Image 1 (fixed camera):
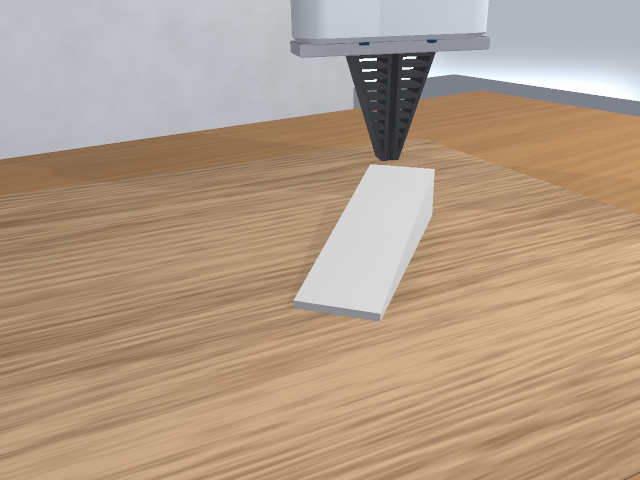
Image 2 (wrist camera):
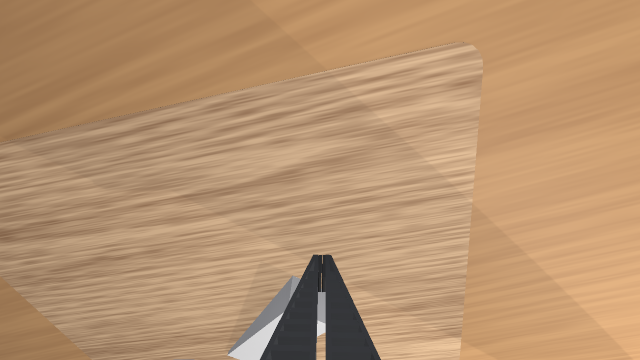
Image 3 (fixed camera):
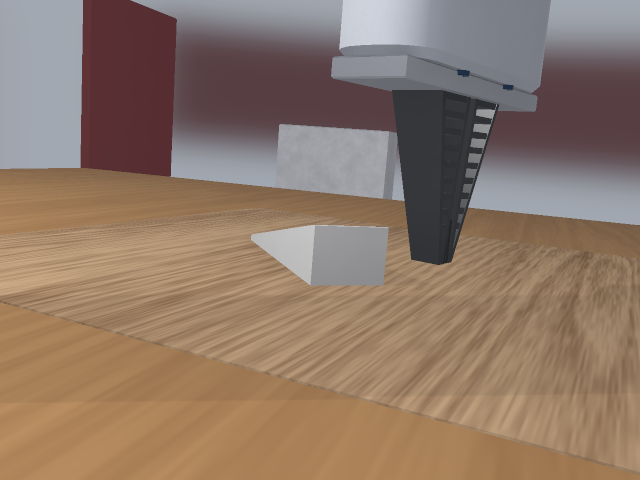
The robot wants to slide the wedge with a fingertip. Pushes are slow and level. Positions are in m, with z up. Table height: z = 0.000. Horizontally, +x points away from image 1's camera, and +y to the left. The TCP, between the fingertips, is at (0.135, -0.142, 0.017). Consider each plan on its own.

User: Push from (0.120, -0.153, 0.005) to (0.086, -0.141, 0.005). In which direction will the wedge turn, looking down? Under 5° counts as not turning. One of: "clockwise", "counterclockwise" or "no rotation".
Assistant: no rotation

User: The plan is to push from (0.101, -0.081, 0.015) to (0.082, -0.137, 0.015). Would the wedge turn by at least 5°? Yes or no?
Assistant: Yes

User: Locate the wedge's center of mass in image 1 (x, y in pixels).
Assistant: (382, 225)

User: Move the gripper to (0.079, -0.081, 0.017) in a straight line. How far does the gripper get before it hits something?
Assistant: All the way

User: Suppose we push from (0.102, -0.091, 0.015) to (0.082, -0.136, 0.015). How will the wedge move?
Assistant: It slides, and turns clockwise by about 20° (seen from above).

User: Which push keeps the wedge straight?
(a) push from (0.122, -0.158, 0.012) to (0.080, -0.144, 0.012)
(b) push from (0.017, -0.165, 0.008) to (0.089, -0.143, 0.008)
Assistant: (a)

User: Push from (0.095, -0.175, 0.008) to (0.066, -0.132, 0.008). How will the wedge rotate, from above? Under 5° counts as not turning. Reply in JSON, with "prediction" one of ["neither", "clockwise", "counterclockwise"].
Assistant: {"prediction": "counterclockwise"}
